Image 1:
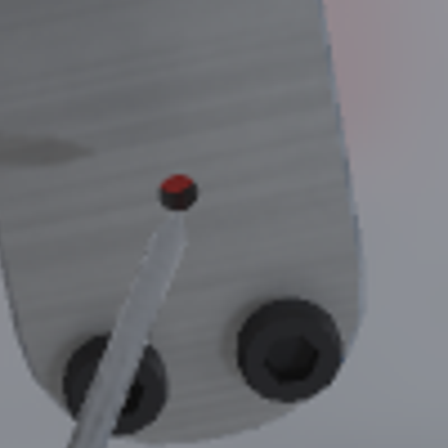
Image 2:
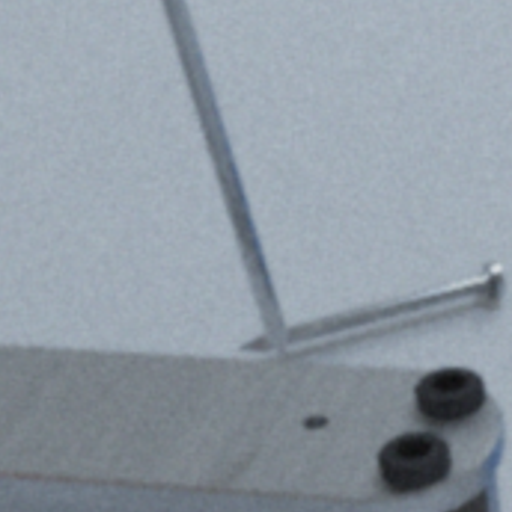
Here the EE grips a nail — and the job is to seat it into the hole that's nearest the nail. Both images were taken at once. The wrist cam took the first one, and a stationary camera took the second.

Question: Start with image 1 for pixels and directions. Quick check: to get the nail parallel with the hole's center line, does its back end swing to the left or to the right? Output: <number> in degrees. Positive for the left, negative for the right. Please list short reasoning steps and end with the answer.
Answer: Leading end at [179, 212]
20 mm back along its center line: [106, 398]
If it were straight, that would be at [209, 378]
The difference has a component of 105.8 px to the left
At about 19.76 px/mm, that's 105.8 / 19.76 = 5.4 mm
Its back end leans asin(5.4 / 20) = 16° that way, so its leading end points to the right
Final answer: -16
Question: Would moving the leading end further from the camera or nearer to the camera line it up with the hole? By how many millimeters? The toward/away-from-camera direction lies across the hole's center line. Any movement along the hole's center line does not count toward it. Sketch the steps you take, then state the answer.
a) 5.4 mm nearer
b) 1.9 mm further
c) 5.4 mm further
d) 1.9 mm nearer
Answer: Image 1: leading end at [179, 212], hole at [178, 193]
Image 2: leading end at [283, 357], hole at [315, 422]
Let g be the gap along the axis, d the offset away from image 1's camera, and s the offset to the right in image 1
s ≈ -0.1 mm
In image 1 it looks 1.1 mm out along the axis: 0.42 g + 0.91 d = 1.1
In image 2 it looks 6.0 mm out along the axis: 0.85 g - 0.22 d + 0.48 s = 6.0
Solving: g = 6.6 mm, d = -1.9 mm
Final answer: b
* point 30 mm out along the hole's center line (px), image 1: [223, 441]
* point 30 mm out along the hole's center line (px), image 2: [265, 114]
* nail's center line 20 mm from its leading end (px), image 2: [232, 189]
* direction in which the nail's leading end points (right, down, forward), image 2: [0.15, 0.74, 0.65]
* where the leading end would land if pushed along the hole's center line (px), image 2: [294, 421]
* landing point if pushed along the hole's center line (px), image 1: [170, 164]
